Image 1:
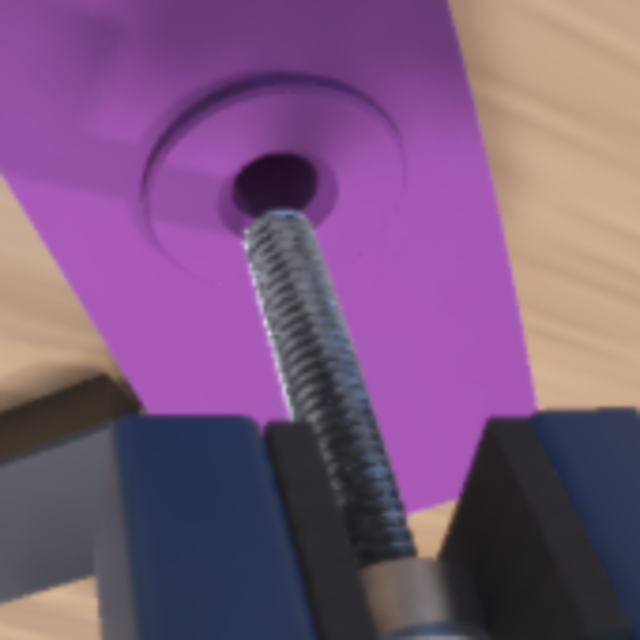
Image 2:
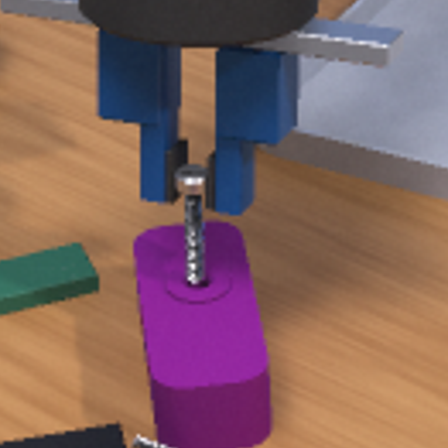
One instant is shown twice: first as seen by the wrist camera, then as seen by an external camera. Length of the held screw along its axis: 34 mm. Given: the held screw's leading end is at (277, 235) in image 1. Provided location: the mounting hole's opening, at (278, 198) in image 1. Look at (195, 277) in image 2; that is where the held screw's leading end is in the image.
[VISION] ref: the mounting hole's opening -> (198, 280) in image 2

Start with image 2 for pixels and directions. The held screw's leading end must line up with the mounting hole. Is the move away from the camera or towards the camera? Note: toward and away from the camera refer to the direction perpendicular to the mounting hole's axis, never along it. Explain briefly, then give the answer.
Image 2: tip at (195, 277), mounting hole at (198, 280)
Image 1: tip at (277, 235), mounting hole at (278, 198)
Let g be the gap along the axis, d the offset away from image 2's camera, and s the offset to the right in image 2
s ≈ -0.7 mm
In image 2 it looks 0.8 mm out along the axis: 0.82 g + 0.57 d = 0.8
In image 1 it looks 2.4 mm out along the axis: 0.68 g - 0.73 d - 0.03 s = 2.4
Solving: g = 2.0 mm, d = -1.4 mm
Answer: away

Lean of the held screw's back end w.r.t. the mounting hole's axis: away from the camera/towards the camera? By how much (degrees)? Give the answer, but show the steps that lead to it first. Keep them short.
Tip at (195, 277)
30 mm back along its center line: (192, 184)
If it were straight, that would be at (188, 186)
The difference has a component of 1.5 px away from the camera
At about 1.99 px/mm, that's 1.5 / 1.99 = 0.8 mm
Its back end leans asin(0.8 / 30) = 2° that way, so its tip points towards the camera
Answer: 2° away

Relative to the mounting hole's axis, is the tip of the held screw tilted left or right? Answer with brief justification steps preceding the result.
Tip at (195, 277)
30 mm back along its center line: (192, 184)
If it were straight, that would be at (188, 186)
The difference has a component of 4.4 px right
At about 3.71 px/mm, that's 4.4 / 3.71 = 1.2 mm
Its back end leans asin(1.2 / 30) = 2° that way, so its tip points left
Answer: left

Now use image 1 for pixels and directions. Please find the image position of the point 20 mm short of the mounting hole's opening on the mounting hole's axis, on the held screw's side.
(337, 430)

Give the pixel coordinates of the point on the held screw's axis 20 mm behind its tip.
(346, 466)

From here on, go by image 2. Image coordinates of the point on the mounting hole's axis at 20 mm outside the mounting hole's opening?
(193, 220)

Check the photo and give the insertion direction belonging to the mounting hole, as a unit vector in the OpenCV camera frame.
[0.04, 0.82, 0.57]

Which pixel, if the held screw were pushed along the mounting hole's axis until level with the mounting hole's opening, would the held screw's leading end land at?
(196, 283)

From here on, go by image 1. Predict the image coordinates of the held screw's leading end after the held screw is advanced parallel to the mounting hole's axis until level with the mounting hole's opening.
(272, 215)
